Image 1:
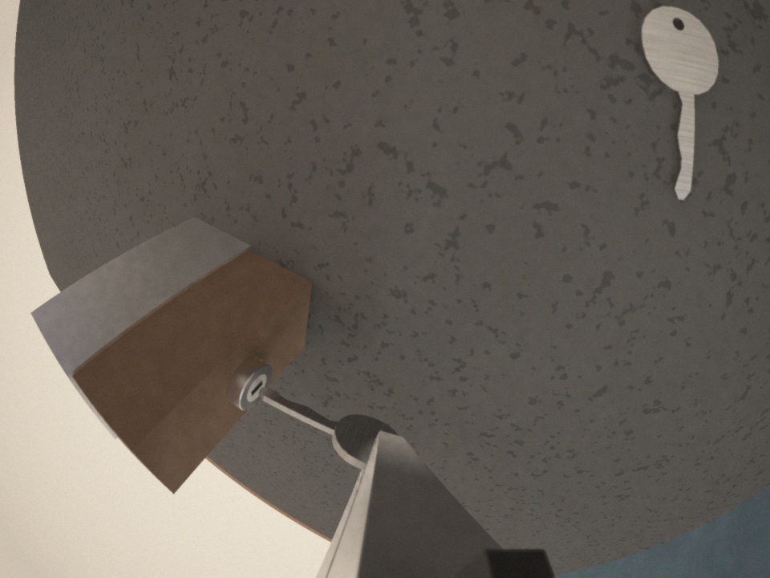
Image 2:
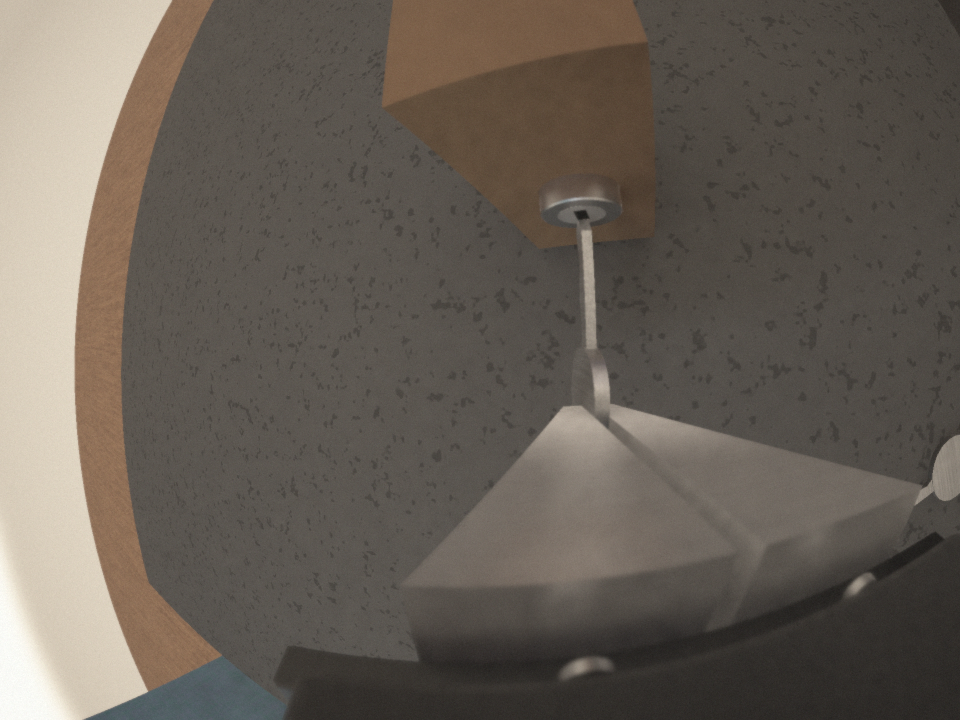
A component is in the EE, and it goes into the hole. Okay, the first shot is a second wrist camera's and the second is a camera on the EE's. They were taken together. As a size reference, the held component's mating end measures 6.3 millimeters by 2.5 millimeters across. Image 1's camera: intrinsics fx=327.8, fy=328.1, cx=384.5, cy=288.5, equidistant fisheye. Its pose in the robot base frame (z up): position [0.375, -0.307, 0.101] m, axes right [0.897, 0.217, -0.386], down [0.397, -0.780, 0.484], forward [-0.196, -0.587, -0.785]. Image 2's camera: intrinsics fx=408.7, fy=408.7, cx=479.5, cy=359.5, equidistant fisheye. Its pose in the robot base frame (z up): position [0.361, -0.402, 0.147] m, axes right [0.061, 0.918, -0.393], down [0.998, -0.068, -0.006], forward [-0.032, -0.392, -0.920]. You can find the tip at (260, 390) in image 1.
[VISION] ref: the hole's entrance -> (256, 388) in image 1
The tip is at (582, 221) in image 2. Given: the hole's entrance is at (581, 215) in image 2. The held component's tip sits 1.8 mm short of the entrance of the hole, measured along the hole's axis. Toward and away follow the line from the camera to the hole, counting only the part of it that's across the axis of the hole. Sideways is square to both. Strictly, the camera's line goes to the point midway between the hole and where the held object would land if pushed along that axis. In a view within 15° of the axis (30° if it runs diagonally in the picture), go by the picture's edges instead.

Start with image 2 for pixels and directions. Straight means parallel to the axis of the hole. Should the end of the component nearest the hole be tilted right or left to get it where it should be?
left

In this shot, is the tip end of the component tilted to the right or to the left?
It's tilted to the right.

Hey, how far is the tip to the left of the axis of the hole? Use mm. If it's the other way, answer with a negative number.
-0.1

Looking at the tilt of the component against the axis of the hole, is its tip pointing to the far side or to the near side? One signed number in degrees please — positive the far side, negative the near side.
-7

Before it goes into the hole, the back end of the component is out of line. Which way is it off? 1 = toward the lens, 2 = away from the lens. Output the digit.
2

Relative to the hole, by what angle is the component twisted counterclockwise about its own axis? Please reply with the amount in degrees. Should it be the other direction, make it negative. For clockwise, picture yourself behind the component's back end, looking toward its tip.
-22
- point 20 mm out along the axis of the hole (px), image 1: (300, 415)
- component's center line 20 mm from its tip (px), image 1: (307, 414)
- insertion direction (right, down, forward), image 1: [-0.89, -0.42, 0.18]
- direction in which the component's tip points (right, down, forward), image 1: [-0.92, -0.39, 0.06]
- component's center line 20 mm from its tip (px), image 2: (587, 300)
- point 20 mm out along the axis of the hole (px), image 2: (588, 292)
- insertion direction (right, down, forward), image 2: [-0.04, -1.00, 0.02]
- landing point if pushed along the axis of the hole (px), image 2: (582, 214)
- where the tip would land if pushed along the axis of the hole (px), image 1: (256, 388)

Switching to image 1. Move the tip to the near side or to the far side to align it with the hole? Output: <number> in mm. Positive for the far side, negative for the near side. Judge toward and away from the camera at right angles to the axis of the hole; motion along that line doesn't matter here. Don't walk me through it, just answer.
0.1
